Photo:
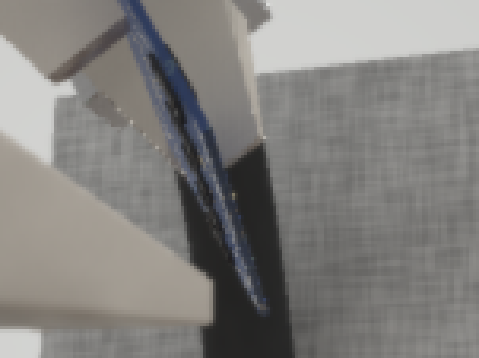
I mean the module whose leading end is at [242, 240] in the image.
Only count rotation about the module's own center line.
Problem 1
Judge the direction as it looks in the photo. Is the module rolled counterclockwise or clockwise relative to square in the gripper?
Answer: Clockwise

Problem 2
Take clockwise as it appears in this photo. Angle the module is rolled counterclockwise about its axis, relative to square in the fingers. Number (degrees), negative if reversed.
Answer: -18

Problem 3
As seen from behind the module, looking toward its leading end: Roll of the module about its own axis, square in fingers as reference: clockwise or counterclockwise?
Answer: Counterclockwise

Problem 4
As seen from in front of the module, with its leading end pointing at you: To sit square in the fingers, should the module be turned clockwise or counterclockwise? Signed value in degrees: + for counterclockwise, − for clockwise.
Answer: 18
